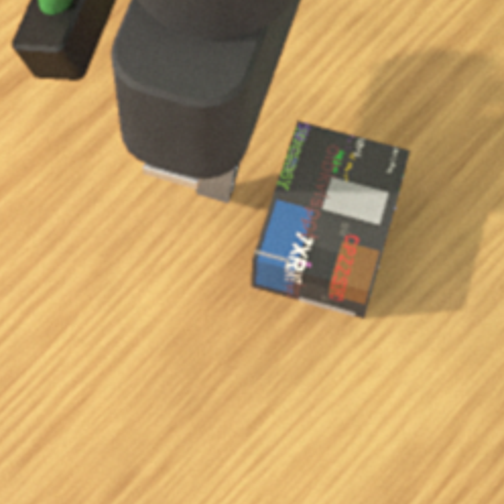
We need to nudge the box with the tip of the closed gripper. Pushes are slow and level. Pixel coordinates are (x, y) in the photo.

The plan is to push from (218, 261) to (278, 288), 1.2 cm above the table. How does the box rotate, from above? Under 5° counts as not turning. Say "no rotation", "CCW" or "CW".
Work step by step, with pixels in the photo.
In the photo, it goes mostly right.
The center of mass is at (330, 218). Projected to the push's height, it's at (329, 222).
The push's line passes below the center of mass.
Pushing right, below the center of mass, turns it counterclockwise.
Answer: CCW
